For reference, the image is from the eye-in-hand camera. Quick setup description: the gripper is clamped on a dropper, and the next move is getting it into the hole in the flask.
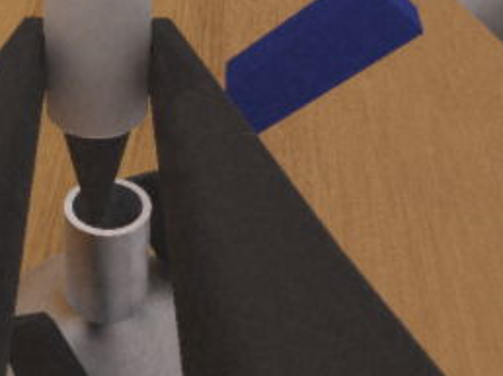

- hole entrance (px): (107, 205)
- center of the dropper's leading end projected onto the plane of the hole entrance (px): (95, 253)
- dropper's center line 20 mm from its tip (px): (97, 113)
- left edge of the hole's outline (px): (71, 204)
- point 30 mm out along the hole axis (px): (109, 61)
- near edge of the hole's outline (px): (107, 229)
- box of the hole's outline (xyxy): [72, 182, 143, 229]
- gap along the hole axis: 7 mm

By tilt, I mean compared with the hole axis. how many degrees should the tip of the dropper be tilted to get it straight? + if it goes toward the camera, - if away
-2.2°

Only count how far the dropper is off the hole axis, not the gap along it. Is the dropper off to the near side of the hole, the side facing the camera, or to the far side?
near
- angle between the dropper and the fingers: 90.0°
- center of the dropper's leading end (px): (96, 218)

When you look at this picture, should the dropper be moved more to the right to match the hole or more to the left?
right

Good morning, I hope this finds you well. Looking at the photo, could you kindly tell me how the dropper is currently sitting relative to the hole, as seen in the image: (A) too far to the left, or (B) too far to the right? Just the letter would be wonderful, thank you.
A
